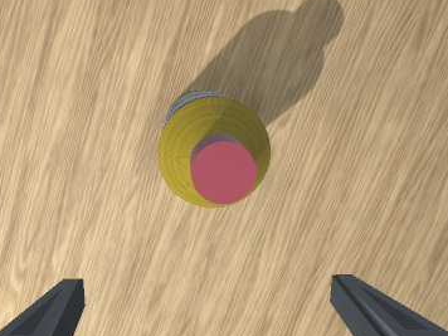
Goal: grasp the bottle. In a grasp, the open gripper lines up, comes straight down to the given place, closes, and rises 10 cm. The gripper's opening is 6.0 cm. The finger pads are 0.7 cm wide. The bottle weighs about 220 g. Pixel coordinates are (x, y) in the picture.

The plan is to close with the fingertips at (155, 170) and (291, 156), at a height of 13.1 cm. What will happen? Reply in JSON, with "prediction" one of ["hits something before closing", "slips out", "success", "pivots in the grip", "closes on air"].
{"prediction": "success"}
